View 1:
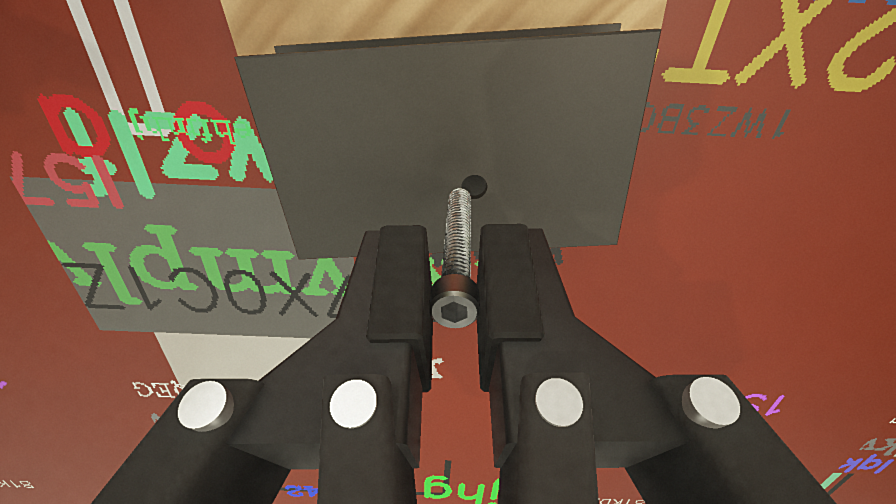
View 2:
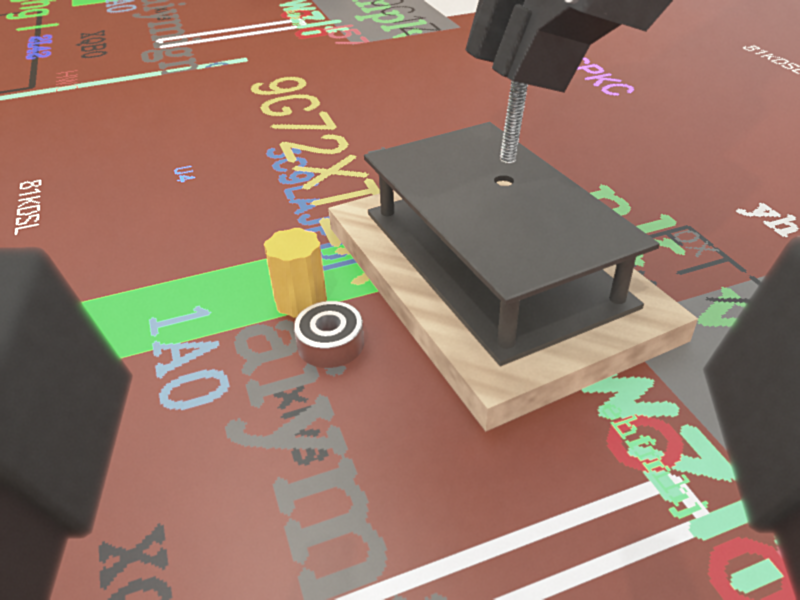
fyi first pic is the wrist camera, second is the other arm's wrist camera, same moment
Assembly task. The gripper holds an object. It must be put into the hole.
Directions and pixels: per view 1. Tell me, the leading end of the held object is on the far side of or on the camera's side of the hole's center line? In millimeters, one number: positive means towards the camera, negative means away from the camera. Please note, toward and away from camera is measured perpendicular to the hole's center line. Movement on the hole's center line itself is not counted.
2.1
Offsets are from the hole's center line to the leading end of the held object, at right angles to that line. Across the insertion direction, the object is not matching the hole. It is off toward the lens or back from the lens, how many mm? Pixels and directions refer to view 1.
Toward the lens, 2.1 mm.
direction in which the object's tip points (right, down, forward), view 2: [-0.04, 0.76, 0.65]
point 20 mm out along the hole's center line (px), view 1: (479, 226)
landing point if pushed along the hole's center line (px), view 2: (505, 187)
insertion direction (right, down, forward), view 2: [0.02, 0.77, 0.63]
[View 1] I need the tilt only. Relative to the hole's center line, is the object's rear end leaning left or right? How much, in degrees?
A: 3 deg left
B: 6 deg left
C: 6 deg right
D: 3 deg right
A
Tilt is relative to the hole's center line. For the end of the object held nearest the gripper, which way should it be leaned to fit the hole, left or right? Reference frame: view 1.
right
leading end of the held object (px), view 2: (507, 159)
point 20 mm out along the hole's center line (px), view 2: (508, 122)
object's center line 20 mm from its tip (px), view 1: (457, 249)
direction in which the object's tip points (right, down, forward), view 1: [0.05, -0.59, 0.81]
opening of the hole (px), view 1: (474, 187)
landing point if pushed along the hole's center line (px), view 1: (459, 180)
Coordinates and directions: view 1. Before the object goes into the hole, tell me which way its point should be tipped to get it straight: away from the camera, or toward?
Away
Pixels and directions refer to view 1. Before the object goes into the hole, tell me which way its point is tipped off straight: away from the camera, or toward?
Toward
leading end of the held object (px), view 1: (459, 197)
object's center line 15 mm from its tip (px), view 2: (514, 114)
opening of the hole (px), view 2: (504, 180)
